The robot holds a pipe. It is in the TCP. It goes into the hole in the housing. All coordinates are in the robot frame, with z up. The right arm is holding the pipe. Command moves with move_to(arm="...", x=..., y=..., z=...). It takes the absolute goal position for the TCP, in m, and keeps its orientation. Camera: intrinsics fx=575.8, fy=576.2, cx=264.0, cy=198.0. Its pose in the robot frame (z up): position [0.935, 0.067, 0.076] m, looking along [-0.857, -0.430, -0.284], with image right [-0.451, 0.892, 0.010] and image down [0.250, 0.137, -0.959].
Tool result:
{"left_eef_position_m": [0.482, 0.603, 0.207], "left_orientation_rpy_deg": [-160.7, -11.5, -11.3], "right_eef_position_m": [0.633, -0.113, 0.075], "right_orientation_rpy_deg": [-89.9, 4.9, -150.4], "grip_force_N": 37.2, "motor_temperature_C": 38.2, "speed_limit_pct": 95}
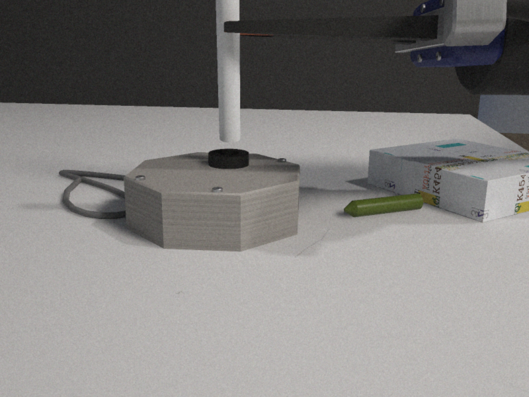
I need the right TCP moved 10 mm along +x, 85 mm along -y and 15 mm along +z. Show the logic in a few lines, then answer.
Now at [0.633, -0.113, 0.075]
Move by [0.010, -0.085, 0.015]
x: 0.633 + 0.010 = 0.643
y: -0.113 - 0.085 = -0.198
z: 0.075 + 0.015 = 0.090
Final answer: move_to(arm="right", x=0.643, y=-0.198, z=0.090)
